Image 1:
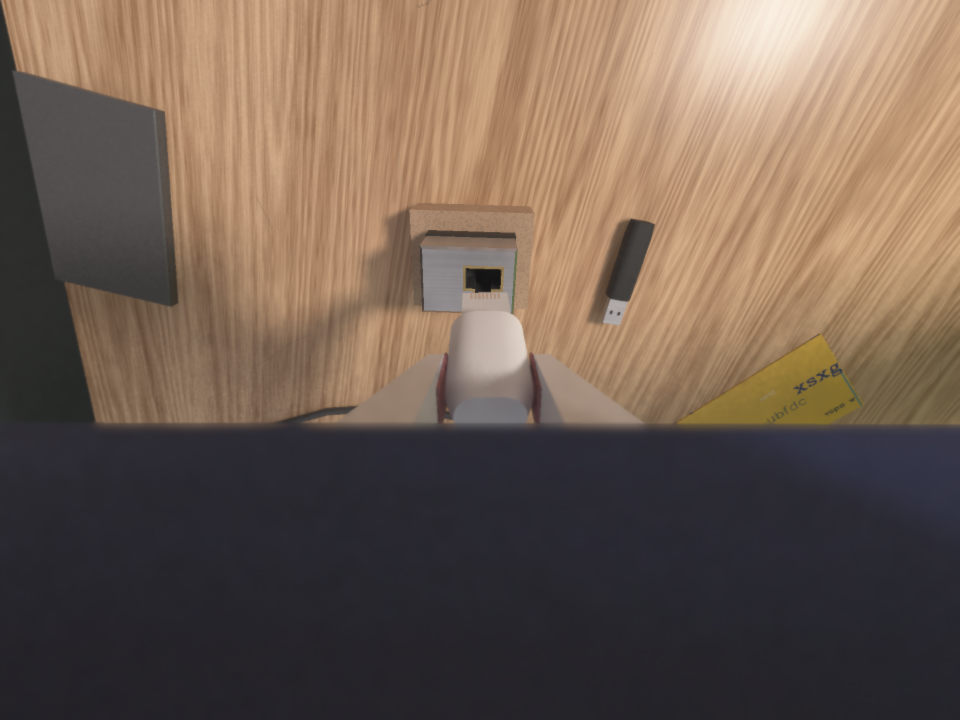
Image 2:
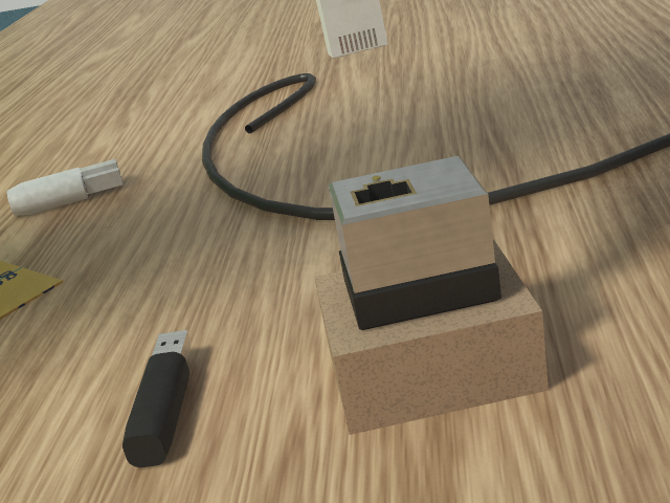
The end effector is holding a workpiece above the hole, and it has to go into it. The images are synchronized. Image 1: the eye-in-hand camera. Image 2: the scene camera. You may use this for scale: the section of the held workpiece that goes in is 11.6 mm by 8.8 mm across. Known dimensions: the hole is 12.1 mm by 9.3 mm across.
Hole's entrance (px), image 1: (483, 278)
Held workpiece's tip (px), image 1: (485, 303)
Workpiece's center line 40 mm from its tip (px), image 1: (489, 399)
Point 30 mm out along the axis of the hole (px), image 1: (481, 309)
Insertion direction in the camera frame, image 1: [0.02, -0.45, 0.89]
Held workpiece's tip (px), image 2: (357, 50)
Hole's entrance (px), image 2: (382, 192)
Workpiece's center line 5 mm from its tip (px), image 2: (352, 26)
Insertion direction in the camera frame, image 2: [0.17, 0.88, 0.45]
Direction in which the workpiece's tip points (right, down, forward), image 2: [0.22, 0.91, 0.35]
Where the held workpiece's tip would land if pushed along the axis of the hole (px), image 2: (381, 198)
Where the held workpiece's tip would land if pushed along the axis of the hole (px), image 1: (485, 270)
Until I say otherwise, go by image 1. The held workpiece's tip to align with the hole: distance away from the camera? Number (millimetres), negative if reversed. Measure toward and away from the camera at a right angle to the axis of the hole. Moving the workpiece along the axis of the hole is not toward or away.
2.9
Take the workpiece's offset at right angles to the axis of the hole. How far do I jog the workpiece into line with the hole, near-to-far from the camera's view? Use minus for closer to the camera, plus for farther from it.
+2.9 mm
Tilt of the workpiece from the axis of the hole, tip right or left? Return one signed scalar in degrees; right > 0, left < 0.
-2
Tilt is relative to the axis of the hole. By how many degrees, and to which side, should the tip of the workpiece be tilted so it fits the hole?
2° to the right
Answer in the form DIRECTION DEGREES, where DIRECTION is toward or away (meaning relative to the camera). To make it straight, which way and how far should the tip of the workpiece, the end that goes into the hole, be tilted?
away 7
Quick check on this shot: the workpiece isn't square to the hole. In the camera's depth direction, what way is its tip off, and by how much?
Toward the camera, 7°
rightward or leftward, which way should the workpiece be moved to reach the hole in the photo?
leftward
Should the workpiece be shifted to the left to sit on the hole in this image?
Yes
